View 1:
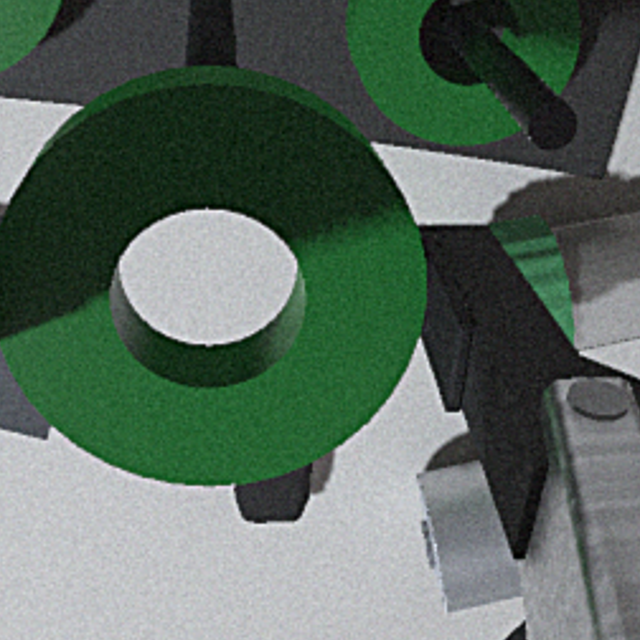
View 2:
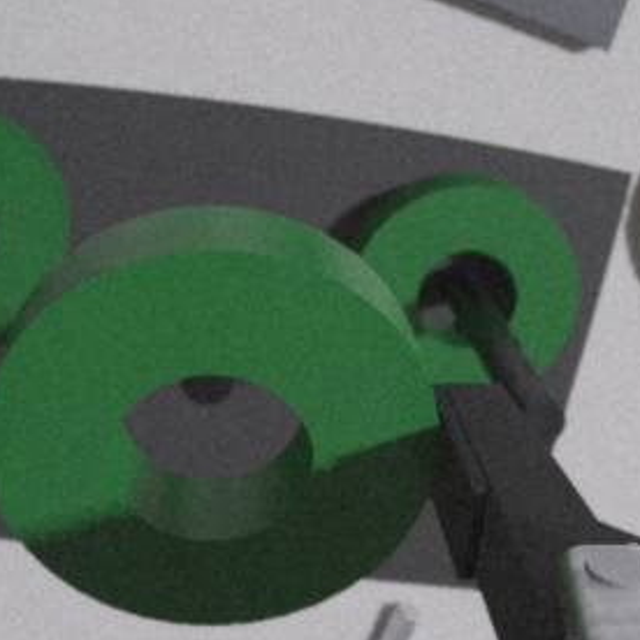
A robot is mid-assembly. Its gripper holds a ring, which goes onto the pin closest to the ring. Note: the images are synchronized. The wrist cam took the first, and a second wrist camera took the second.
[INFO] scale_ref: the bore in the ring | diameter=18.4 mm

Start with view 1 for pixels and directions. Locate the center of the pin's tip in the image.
[211, 74]

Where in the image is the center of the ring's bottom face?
[208, 264]

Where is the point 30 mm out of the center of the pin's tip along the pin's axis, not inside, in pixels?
[212, 161]

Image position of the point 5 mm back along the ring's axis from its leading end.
[208, 282]

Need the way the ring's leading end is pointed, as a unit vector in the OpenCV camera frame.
[0.00, -0.40, 0.92]

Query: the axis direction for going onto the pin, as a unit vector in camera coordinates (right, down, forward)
[0.00, -0.50, 0.87]

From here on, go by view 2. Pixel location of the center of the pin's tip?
[207, 380]

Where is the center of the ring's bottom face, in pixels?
[210, 403]

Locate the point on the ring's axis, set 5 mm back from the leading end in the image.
[211, 431]

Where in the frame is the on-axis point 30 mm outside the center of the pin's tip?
[206, 504]

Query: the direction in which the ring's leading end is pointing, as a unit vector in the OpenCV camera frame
[0.00, -0.59, 0.81]

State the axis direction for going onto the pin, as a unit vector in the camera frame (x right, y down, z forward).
[0.00, -0.50, 0.87]

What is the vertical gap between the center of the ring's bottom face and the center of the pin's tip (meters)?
0.030 m

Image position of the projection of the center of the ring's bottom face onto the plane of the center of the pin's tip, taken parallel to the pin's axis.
[210, 296]

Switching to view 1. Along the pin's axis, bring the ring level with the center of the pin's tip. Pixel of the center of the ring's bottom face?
[208, 158]

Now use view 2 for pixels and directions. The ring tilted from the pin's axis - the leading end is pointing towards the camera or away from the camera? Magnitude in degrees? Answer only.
towards, 6 deg

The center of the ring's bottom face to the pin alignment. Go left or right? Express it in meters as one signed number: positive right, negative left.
0.000

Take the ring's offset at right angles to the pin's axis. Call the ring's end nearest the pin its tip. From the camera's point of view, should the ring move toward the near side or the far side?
Toward the far side.

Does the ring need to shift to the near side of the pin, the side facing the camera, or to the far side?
far
